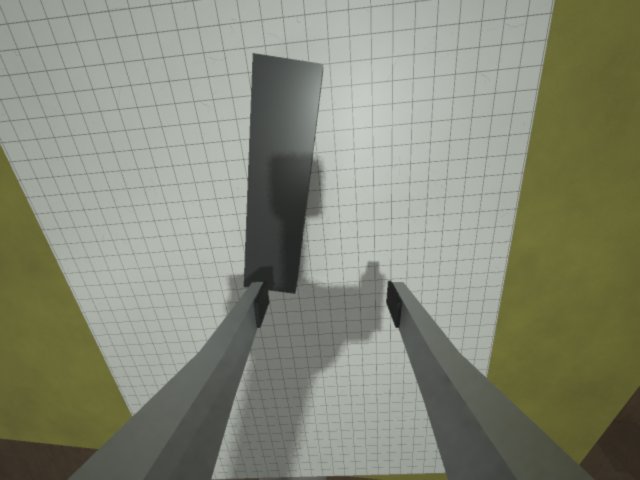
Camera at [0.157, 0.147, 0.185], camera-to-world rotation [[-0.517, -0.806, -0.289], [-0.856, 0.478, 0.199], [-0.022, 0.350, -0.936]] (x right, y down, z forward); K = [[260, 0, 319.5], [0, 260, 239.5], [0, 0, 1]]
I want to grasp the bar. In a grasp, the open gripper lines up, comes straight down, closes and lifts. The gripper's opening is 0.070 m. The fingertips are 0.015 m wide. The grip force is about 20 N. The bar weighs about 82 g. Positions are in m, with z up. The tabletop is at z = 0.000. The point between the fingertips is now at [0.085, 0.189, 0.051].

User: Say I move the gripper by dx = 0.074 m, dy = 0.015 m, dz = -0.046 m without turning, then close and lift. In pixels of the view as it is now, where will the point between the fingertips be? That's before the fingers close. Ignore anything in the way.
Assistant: [253, 184]

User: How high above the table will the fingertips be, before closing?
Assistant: 0.005 m

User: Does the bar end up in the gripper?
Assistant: No.

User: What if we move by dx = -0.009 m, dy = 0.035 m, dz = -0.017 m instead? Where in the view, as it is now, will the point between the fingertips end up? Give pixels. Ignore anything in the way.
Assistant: [290, 311]

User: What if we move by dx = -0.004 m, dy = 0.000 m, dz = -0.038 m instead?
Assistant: [329, 267]

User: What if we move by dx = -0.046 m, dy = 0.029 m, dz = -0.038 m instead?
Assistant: [325, 325]

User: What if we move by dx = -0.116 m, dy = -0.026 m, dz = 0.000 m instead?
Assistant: [443, 399]

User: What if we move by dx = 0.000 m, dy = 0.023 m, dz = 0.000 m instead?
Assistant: [294, 308]

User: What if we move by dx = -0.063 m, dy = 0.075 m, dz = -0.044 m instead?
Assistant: [289, 355]

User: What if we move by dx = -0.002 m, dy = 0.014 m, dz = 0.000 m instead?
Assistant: [309, 304]

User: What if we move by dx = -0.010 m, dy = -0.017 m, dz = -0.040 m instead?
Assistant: [354, 262]
